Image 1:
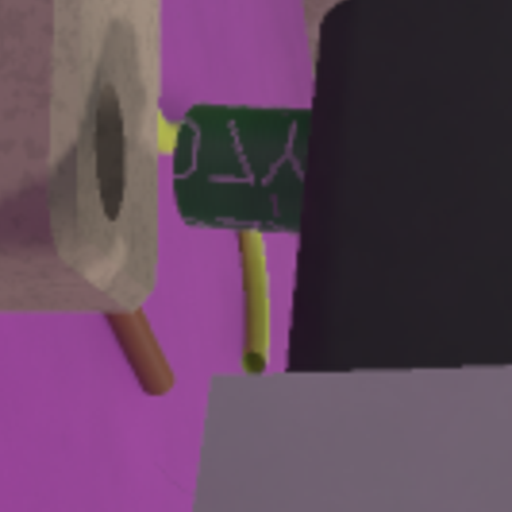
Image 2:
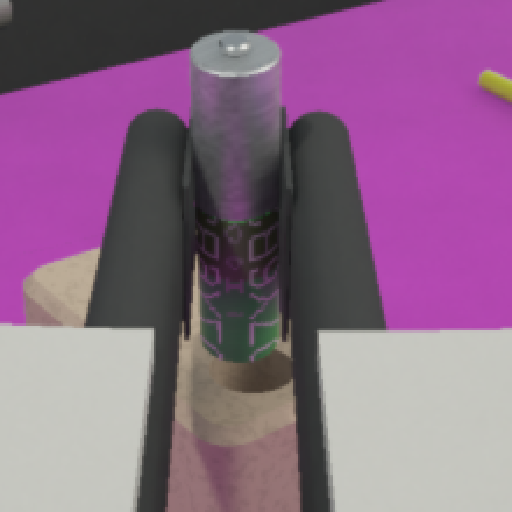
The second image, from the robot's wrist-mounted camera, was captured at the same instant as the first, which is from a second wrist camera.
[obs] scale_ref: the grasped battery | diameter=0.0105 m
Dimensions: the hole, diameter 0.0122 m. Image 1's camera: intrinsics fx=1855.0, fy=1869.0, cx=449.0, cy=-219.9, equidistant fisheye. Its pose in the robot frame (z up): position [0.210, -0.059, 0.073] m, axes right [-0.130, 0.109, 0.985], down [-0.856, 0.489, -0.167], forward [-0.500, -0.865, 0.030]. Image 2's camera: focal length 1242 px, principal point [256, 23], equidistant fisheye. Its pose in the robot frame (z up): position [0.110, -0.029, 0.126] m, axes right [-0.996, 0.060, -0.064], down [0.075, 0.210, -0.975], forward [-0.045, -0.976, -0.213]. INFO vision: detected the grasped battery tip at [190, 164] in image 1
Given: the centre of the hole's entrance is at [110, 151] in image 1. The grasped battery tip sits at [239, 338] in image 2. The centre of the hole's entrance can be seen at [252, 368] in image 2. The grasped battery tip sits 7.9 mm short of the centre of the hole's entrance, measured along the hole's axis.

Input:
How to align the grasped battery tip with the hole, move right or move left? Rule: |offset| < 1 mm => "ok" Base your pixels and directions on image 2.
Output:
right

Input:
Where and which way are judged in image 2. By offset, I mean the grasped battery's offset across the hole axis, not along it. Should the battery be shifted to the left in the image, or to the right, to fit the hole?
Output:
It should be shifted to the right.

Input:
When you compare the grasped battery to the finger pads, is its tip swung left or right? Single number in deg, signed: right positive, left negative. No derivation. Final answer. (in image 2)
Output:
1

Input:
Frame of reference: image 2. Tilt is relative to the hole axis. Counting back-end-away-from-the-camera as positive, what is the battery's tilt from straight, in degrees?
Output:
-9 degrees

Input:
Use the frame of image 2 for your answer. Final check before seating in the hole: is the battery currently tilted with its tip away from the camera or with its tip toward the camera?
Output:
It is tilted with its tip 9° away from the camera.

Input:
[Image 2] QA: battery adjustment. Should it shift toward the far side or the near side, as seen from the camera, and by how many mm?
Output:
Far side, 4.4 mm

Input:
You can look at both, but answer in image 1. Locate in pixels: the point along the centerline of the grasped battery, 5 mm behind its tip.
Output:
[246, 168]

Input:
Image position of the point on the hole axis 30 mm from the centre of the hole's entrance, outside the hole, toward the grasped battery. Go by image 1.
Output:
[452, 140]

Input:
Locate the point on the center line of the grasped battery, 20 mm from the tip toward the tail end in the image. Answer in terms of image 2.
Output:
[237, 219]

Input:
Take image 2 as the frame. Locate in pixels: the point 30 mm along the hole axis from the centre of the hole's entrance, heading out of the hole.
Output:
[256, 176]

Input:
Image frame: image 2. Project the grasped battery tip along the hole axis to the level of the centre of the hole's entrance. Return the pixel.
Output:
[239, 386]

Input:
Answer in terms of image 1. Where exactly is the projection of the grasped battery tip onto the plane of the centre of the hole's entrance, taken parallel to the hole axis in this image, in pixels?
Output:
[99, 166]
